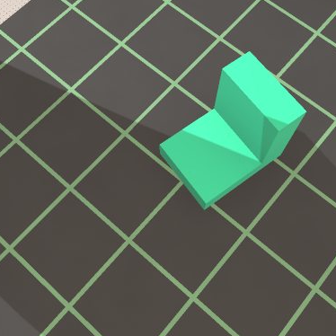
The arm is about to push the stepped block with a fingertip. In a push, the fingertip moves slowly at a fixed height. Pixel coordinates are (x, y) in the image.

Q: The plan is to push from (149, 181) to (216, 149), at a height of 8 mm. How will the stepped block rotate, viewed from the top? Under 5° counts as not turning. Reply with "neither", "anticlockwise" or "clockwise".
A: neither

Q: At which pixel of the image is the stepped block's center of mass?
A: (238, 130)
